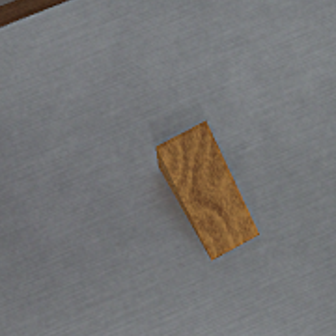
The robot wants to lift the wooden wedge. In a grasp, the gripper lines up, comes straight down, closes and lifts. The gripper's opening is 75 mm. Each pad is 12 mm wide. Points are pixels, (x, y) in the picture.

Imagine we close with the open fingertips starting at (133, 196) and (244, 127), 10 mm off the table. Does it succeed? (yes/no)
yes
